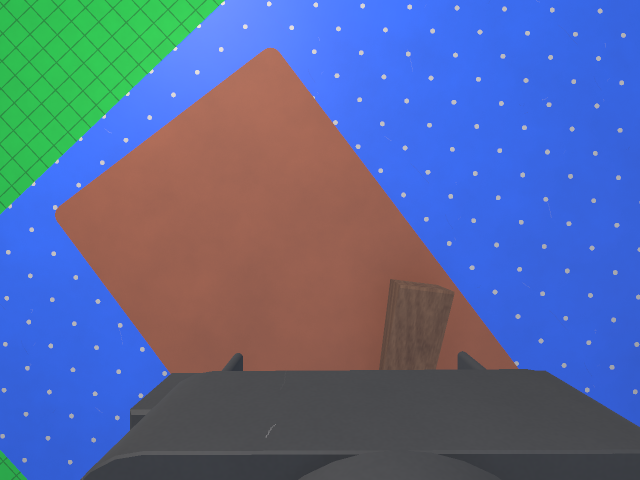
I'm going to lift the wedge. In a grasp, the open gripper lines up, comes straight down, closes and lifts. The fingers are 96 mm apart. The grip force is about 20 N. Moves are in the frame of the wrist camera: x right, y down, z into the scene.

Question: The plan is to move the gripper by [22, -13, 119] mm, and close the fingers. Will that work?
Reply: No.
